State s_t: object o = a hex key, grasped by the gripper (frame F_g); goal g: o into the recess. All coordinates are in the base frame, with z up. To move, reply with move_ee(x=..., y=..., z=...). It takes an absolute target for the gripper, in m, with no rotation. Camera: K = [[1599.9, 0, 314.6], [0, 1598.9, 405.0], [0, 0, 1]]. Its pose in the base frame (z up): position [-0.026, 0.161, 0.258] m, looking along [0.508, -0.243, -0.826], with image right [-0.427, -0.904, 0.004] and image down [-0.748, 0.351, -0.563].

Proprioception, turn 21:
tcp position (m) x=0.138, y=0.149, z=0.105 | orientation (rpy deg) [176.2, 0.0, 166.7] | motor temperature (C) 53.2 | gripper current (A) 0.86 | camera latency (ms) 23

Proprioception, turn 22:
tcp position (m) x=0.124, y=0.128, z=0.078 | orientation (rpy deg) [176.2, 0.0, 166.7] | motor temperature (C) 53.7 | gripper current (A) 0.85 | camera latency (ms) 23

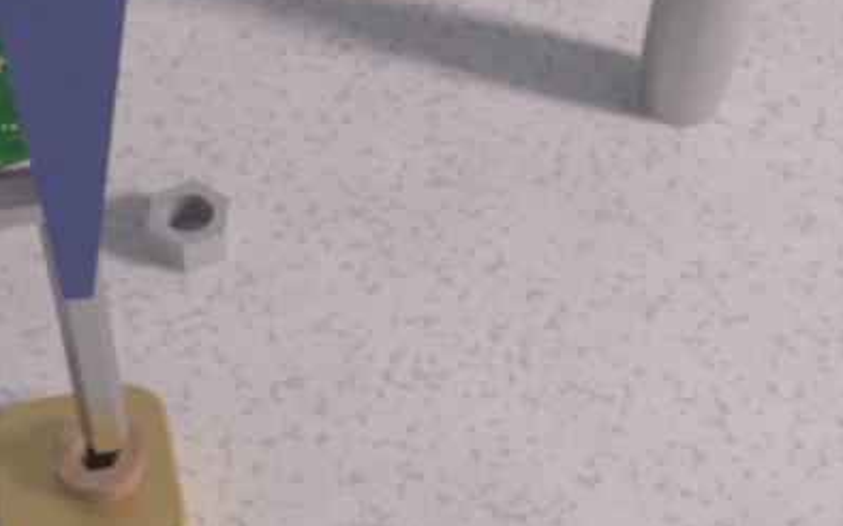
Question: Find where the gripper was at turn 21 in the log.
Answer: x=0.138, y=0.149, z=0.105
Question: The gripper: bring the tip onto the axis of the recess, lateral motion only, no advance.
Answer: move_ee(x=0.126, y=0.130, z=0.078)
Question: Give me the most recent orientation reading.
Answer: [176.2, 0.0, 166.7]
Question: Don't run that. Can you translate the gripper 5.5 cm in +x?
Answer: move_ee(x=0.179, y=0.128, z=0.078)
